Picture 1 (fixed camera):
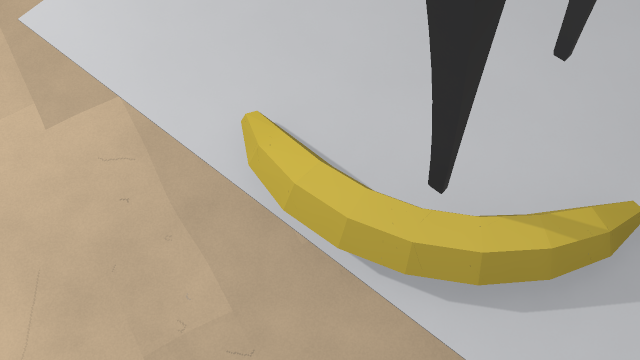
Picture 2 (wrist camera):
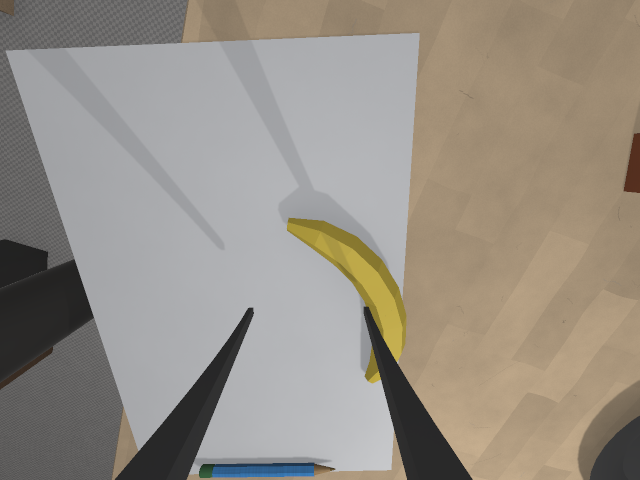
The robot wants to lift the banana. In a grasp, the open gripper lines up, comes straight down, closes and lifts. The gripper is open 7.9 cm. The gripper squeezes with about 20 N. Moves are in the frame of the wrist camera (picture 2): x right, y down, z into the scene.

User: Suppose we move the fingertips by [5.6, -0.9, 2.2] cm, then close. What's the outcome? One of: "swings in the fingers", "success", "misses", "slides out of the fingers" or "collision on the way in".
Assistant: success
